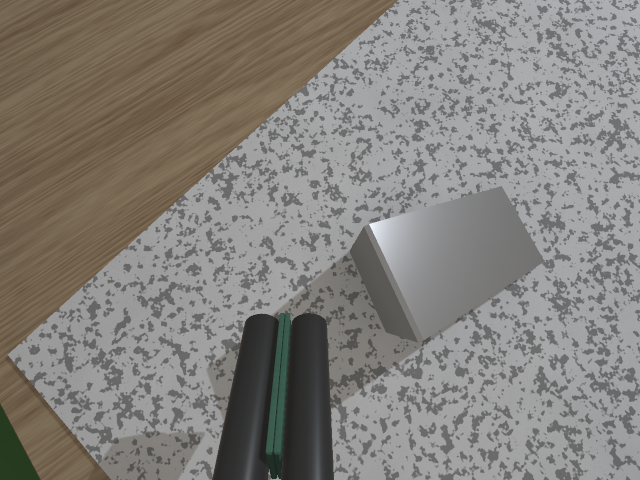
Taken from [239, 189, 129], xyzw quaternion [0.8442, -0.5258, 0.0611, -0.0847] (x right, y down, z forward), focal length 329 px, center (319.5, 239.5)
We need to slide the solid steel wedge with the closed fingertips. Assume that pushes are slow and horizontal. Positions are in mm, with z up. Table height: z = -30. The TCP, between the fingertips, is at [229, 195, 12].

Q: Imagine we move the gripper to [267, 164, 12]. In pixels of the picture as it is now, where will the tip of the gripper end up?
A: [412, 270]

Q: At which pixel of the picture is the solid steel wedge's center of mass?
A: [434, 261]

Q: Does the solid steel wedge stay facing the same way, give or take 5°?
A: Yes.

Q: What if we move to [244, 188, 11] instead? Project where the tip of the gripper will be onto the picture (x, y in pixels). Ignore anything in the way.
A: [325, 296]

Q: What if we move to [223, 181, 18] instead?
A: [314, 366]
